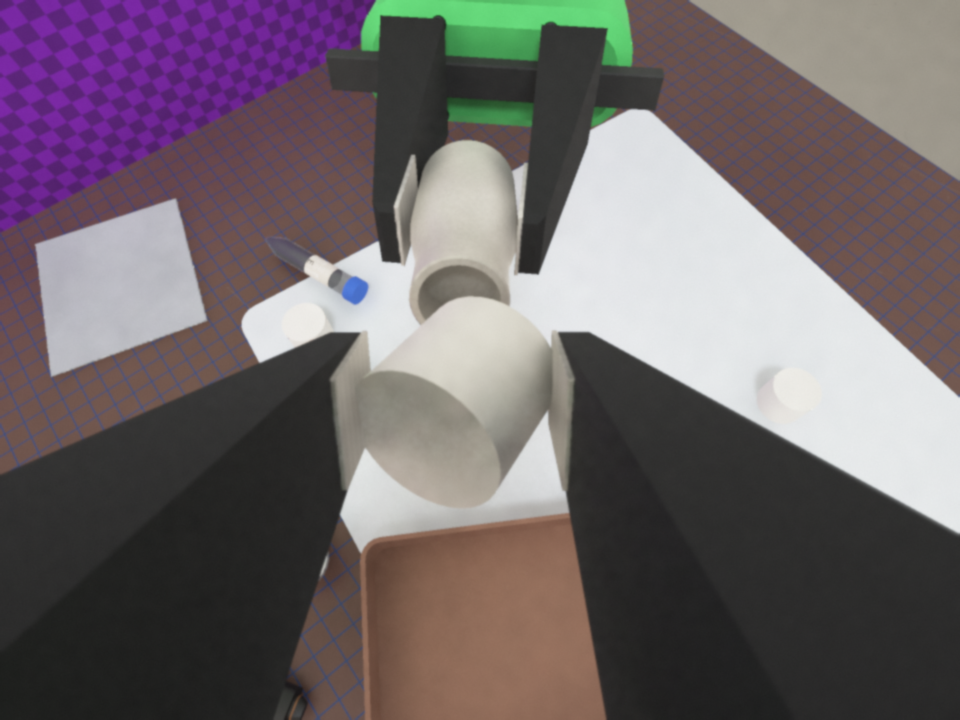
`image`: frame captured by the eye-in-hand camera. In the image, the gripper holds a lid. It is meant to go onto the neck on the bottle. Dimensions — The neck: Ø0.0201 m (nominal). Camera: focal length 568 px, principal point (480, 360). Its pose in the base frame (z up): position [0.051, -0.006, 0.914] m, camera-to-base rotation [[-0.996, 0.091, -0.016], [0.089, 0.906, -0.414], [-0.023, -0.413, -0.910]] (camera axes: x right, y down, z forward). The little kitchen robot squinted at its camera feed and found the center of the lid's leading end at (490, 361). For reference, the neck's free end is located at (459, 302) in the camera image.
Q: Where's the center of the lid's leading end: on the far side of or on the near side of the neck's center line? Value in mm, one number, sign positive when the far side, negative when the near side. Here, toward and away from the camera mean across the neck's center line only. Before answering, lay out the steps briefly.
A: Leading end at (490, 361), neck at (459, 302)
Gap along the axis ≈ 15.4 mm
Pushed straight on, it lands at (490, 313)
Its miss has a component of 9.8 px to the far side
Scale that way ≈ 4.24 px/mm
Offset = 9.8 / 4.24 = 2.3 mm
Answer: 2.3

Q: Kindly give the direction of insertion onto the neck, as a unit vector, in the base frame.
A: [-0.08, -0.89, -0.45]

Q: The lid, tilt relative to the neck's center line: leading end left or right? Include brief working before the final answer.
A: Leading end at (490, 361)
20 mm back along its center line: (432, 431)
If it were straight, that would be at (491, 445)
The difference has a component of 60.0 px left
At about 6.59 px/mm, that's 60.0 / 6.59 = 9.1 mm
Its tail end leans asin(9.1 / 20) = 27° that way, so its leading end points right
Answer: Right

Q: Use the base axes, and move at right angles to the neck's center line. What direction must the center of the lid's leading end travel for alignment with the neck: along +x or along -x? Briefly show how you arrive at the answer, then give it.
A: Move right ≈ -6.2 mm, along [-0.99, 0.11, -0.05]
Move to the far side ≈ -2.3 mm, along [0.09, 0.45, -0.89]
x: -6.2 × -0.99 + -2.3 × 0.09 = 5.9 mm
Answer: +x

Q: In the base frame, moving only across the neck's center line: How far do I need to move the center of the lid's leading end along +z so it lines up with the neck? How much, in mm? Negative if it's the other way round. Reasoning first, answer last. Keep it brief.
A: Move right ≈ -6.2 mm, along [-0.99, 0.11, -0.05]
Move to the far side ≈ -2.3 mm, along [0.09, 0.45, -0.89]
z: -6.2 × -0.05 + -2.3 × -0.89 = 2.4 mm
Answer: 2.4

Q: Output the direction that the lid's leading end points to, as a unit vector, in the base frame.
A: [-0.52, -0.73, -0.43]
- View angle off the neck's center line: 33°
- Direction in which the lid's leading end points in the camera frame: [0.46, -0.53, 0.71]
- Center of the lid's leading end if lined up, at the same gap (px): (456, 350)
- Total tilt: 27°
